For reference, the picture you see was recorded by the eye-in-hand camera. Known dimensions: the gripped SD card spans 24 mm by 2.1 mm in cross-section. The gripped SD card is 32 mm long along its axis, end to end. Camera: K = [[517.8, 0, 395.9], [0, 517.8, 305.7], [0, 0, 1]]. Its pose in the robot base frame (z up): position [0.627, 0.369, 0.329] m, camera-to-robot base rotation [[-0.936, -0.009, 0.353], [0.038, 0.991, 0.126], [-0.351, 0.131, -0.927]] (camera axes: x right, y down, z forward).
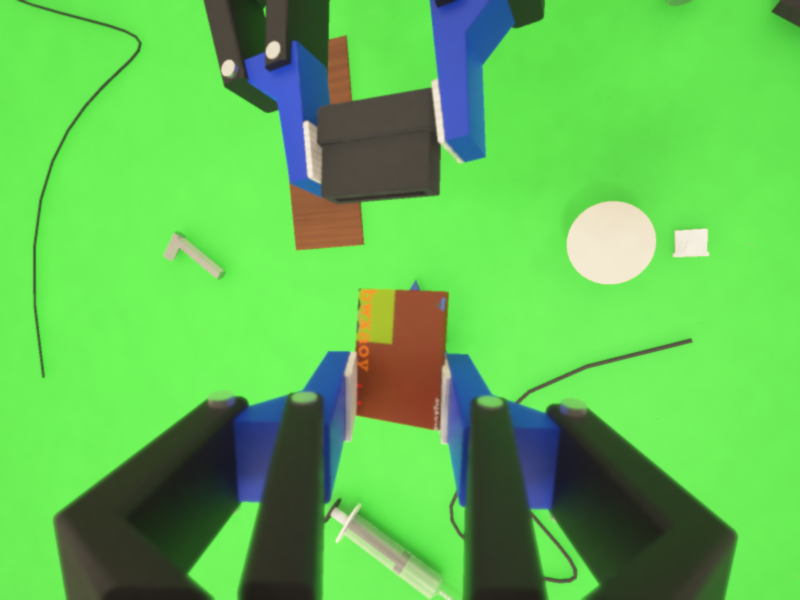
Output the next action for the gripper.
Tilt the gripped SD card's back end 2 deg nearer to the camera, pivoting on its leading end. Roll it 7 deg clockwise, as seen from its back end. Move the gripped SD card 6.3 mm to the left and 7.0 mm further from the camera. Then slide it straight in.

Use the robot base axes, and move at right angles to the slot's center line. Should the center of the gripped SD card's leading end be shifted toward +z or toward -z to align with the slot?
-z

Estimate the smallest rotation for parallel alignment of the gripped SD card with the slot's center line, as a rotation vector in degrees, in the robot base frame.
[1, 0, 2]

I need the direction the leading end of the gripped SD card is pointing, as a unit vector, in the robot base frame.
[-0.04, -0.99, -0.16]

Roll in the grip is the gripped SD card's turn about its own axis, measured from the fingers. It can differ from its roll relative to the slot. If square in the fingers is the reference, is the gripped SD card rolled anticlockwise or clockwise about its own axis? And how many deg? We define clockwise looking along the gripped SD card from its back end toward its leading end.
30 deg anticlockwise
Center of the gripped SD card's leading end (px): (402, 289)
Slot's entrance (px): (379, 196)
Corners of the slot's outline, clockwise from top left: (333, 199), (422, 191), (427, 194), (339, 201)
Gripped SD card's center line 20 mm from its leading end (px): (397, 372)
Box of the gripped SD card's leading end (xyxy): [358, 288, 449, 291]
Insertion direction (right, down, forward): [0.03, -1.00, 0.04]
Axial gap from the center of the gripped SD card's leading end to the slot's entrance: 24.4 mm
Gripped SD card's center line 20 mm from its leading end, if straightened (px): (399, 372)
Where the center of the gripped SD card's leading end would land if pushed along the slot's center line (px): (404, 190)
